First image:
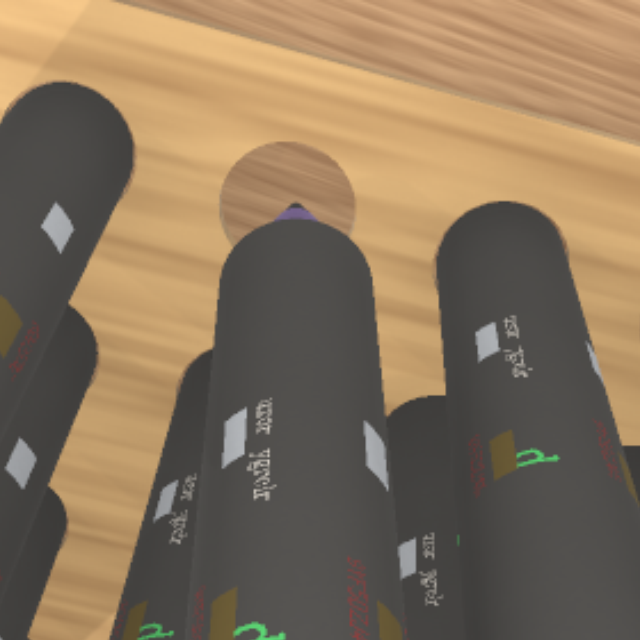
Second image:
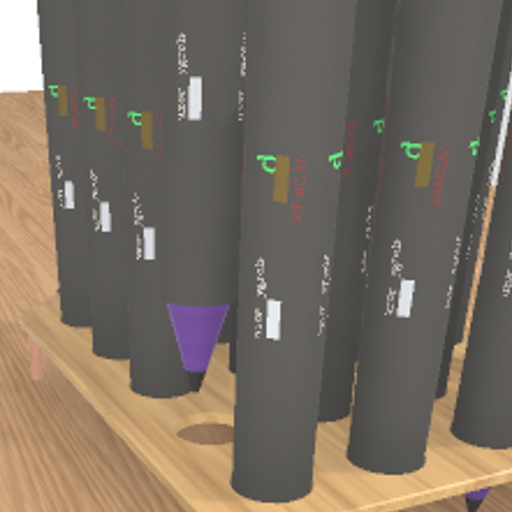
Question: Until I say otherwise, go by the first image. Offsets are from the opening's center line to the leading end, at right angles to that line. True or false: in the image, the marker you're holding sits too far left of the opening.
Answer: False
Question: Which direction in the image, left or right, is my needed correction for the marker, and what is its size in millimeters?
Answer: Left, 1.2 mm
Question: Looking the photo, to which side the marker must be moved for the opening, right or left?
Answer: Left
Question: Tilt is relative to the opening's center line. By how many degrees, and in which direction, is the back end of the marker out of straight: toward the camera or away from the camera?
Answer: 4°, away from the camera
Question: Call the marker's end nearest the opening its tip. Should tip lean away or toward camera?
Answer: away
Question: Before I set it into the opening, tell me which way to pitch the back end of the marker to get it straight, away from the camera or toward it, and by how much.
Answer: Toward the camera by 4°
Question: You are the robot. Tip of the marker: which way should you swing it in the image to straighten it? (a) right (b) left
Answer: a
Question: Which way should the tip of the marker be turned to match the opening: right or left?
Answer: Right
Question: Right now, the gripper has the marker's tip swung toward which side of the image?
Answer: Left
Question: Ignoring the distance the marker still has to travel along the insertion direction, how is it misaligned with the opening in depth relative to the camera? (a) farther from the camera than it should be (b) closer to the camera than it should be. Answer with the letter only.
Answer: b
